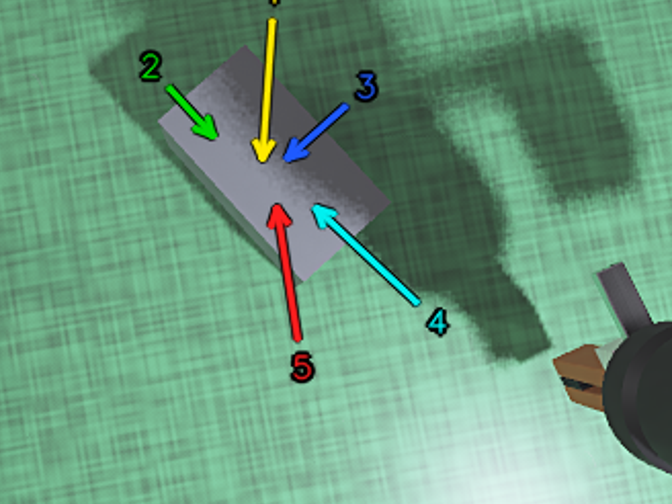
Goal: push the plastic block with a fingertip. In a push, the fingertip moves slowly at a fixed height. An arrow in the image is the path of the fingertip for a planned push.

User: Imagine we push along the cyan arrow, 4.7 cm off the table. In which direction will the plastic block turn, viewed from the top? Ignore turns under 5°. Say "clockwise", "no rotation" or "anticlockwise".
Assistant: no rotation
